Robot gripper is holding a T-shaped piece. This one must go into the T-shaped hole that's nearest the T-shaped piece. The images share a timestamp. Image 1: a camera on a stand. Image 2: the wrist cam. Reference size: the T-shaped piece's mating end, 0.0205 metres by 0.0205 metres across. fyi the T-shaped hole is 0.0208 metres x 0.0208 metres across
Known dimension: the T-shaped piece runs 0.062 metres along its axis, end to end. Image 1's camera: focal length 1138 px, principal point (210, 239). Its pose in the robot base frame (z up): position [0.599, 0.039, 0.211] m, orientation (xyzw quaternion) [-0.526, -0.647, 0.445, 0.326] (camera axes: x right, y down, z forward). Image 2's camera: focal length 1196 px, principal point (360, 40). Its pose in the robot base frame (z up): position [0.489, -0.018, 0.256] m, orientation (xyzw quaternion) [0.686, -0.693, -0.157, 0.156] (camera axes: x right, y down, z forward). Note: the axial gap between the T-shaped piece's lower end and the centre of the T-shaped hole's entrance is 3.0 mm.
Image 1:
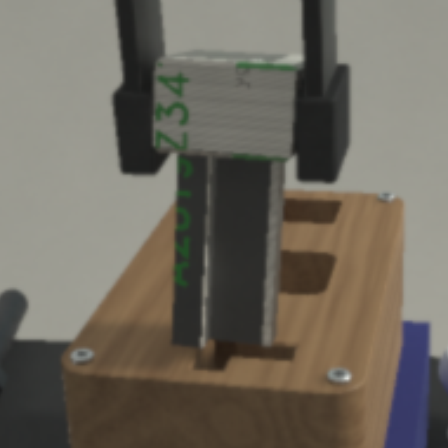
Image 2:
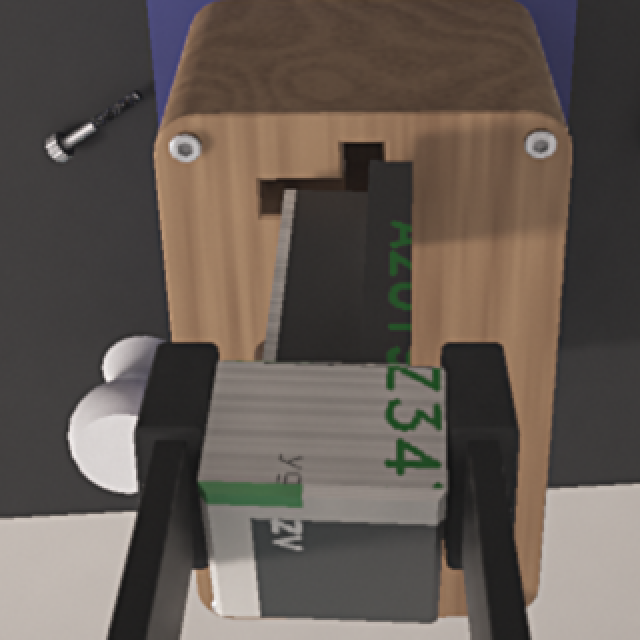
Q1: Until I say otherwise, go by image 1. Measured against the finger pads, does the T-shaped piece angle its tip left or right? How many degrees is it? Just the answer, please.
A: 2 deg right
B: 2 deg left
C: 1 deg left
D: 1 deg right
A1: B

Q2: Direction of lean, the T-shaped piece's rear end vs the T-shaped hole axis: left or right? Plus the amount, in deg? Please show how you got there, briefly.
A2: Tip at (228, 336)
50 mm back along its center line: (238, 112)
If it were straight, that would be at (218, 120)
The difference has a component of 20.0 px right
At about 4.78 px/mm, that's 20.0 / 4.78 = 4.2 mm
Its rear end leans asin(4.2 / 50) = 5° that way, so its tip points left
So: 5 deg right

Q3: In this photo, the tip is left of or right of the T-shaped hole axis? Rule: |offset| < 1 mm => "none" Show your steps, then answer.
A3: Tip at (228, 336), T-shaped hole at (247, 348)
Gap along the axis ≈ 3.0 mm
Pushed straight in, it lands at (228, 347)
Its miss has a component of 18.7 px left
Scale that way ≈ 4.47 px/mm
Offset = 18.7 / 4.47 = 4.2 mm
So: left

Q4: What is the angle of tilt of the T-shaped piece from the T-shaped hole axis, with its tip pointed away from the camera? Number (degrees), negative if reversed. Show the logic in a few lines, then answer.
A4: If it were straight, the T-shaped piece would be seen about 62° from end-on
It's seen about 72° from end-on
Its rear end leans 72 - 62 = 10° away from the camera, so its tip points toward the camera
So: -10
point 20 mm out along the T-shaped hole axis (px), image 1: (244, 267)
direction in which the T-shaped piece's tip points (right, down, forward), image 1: [-0.04, 0.97, 0.23]
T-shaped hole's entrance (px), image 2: (323, 198)
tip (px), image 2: (348, 206)
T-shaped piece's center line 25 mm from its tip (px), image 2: (340, 326)
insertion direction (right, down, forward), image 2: [0.00, -0.43, 0.90]
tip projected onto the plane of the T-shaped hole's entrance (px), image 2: (348, 196)

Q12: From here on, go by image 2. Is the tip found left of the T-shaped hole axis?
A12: no

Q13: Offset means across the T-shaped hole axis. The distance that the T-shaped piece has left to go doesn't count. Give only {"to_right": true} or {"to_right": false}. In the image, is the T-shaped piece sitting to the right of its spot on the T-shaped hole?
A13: {"to_right": true}
